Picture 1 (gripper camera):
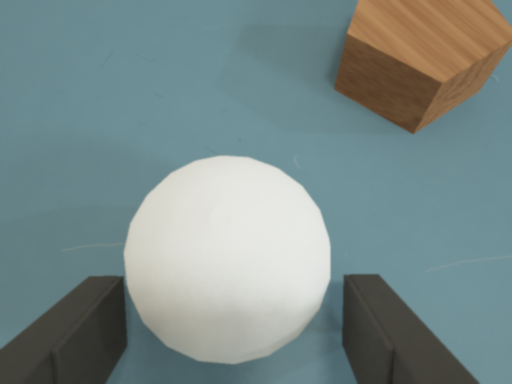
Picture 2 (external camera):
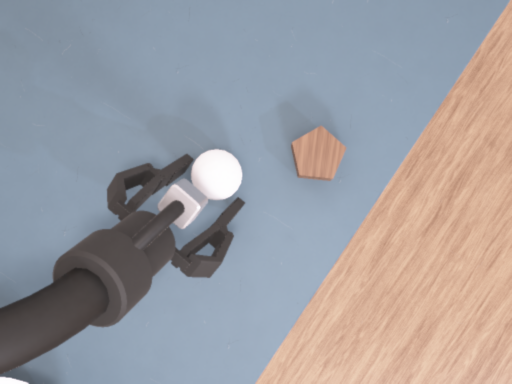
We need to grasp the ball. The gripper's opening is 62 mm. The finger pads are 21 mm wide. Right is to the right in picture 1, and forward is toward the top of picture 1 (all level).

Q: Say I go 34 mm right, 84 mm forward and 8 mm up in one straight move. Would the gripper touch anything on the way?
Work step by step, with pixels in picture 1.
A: Path of the gripper's tip: [234, 310] to [335, 65]
Height above the table: 11 mm to 19 mm
After 9 mm, a finger hits the ball at [126, 262].
Answer: Yes
